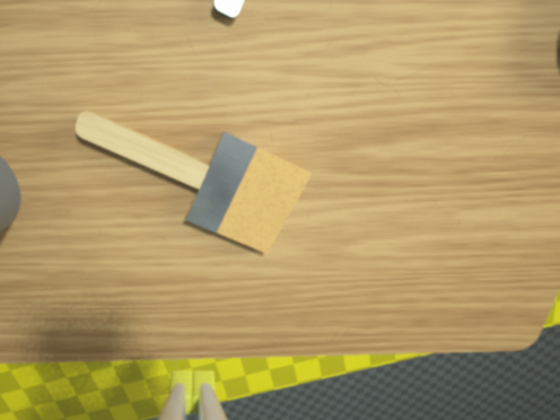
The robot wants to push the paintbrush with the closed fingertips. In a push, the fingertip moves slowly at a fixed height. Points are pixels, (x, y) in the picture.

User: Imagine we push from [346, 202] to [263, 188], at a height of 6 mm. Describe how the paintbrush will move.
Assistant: It slides along with almost no turn.
